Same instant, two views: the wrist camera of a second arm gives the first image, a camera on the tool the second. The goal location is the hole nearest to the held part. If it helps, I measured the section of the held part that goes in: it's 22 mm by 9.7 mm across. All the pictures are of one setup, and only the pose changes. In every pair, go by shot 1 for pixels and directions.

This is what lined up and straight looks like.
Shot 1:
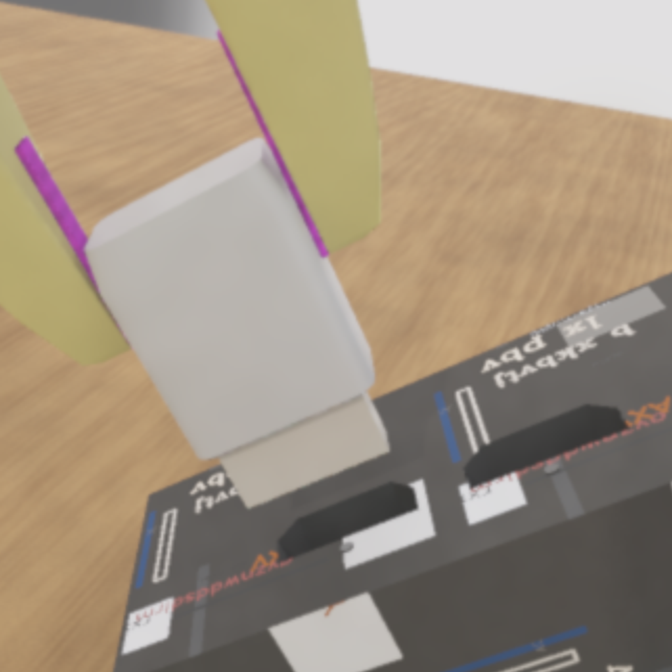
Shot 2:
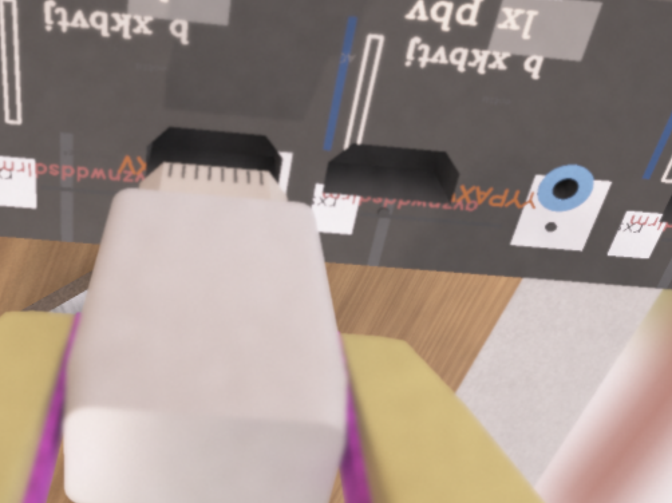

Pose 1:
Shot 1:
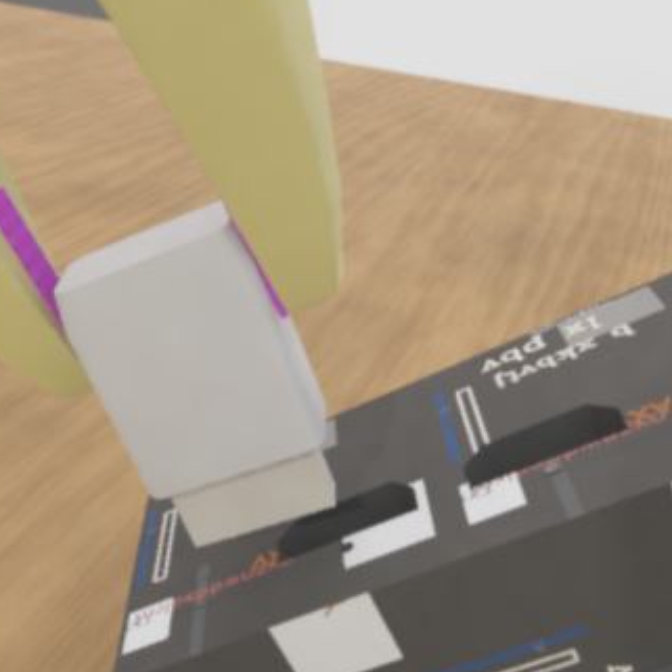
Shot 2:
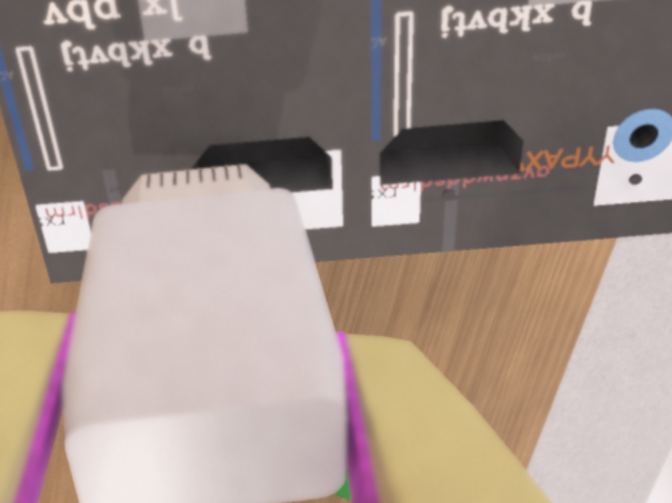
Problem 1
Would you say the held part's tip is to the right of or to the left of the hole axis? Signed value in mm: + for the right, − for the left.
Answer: -9.8
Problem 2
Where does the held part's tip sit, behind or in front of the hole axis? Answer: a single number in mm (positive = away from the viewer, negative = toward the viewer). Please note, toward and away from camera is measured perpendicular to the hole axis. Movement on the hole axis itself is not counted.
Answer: +2.5
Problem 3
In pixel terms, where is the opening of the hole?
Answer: (345, 518)

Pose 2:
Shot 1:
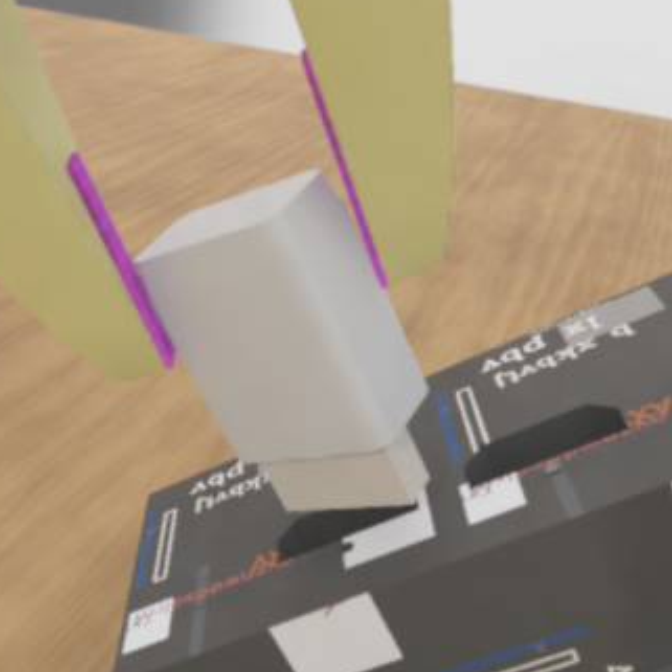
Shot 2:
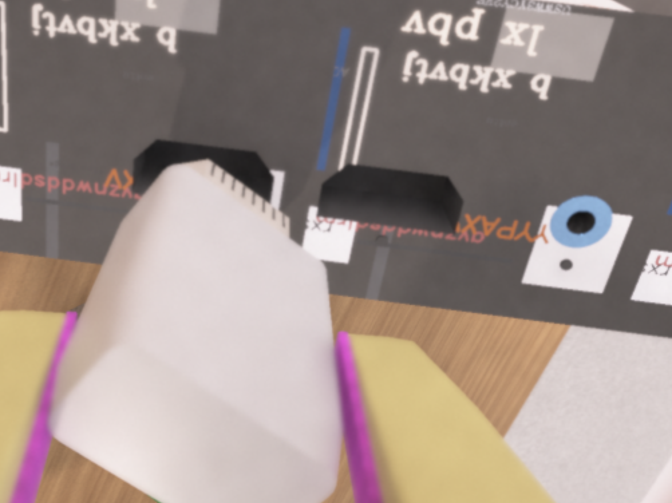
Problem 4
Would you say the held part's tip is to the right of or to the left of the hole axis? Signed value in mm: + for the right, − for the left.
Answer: +4.3
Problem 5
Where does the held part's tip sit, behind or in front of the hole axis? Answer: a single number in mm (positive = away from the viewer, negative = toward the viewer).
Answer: -3.6
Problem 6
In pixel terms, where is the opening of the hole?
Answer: (345, 518)

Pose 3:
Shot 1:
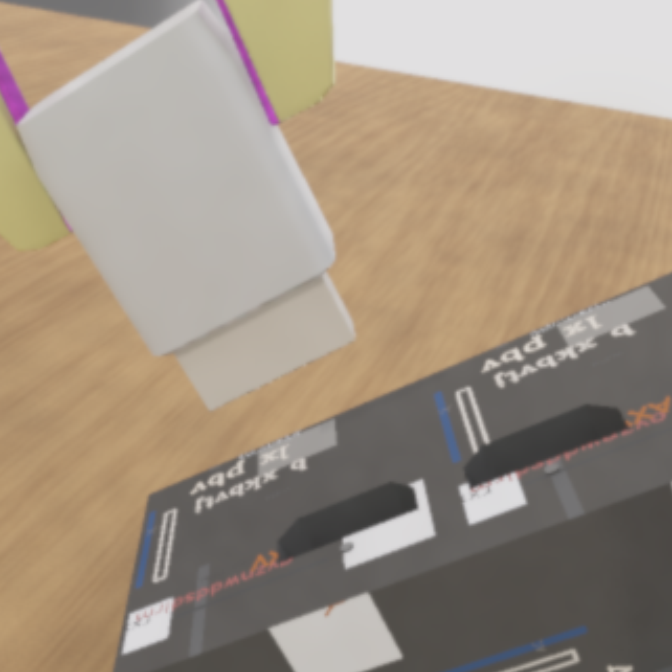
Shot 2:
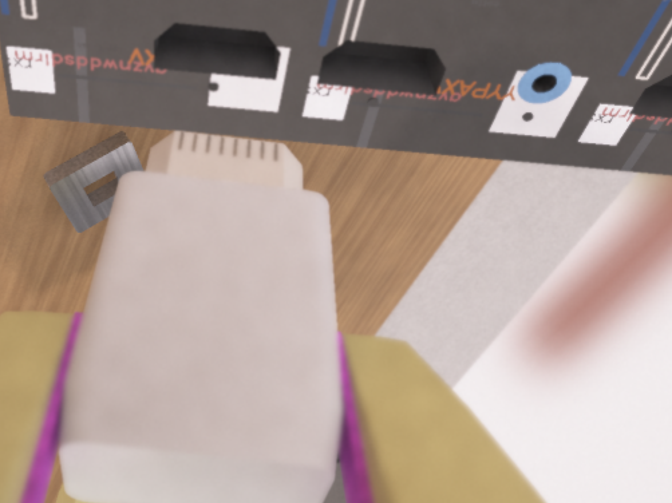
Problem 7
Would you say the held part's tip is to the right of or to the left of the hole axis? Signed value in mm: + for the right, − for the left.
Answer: +2.3
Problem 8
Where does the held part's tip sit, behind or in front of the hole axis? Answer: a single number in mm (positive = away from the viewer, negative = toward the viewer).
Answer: -0.4
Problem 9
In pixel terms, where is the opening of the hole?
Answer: (345, 518)
